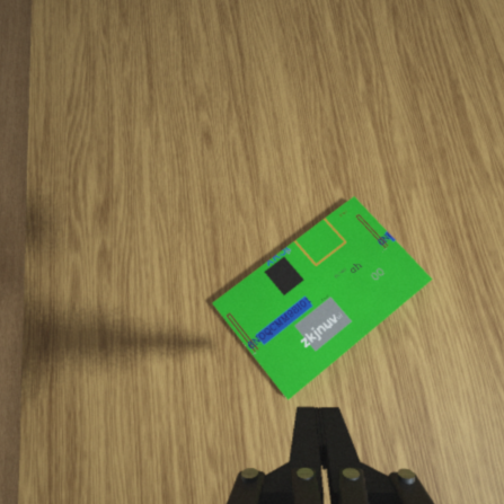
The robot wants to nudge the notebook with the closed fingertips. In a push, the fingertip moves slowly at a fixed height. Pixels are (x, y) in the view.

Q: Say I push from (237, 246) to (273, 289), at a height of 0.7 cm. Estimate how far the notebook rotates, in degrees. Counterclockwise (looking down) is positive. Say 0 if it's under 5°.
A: 14
